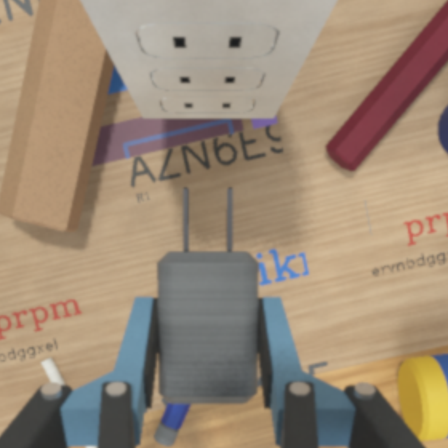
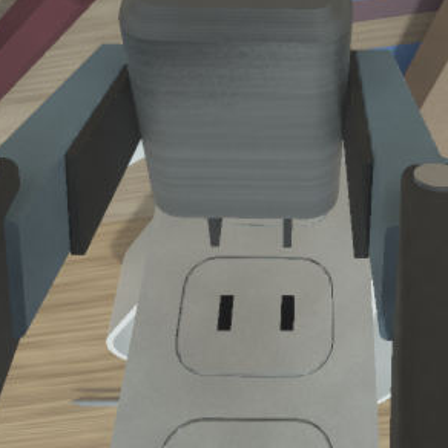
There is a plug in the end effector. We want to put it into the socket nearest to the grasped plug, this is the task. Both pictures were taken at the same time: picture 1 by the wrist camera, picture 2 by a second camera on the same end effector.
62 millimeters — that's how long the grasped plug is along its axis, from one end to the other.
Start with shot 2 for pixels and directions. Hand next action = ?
It's lined up and straight, so push it straight in.
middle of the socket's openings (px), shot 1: [207, 80]
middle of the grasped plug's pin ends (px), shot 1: [207, 188]
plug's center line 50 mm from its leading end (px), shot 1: [208, 357]
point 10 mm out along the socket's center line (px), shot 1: [207, 116]
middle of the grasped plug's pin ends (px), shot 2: [252, 232]
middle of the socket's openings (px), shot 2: [256, 312]
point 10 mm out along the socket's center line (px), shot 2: [255, 288]
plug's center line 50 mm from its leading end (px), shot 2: [242, 34]
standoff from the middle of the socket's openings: 30.0 mm
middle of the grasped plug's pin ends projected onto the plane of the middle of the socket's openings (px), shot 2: [256, 311]
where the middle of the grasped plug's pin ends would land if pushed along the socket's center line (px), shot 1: [207, 80]
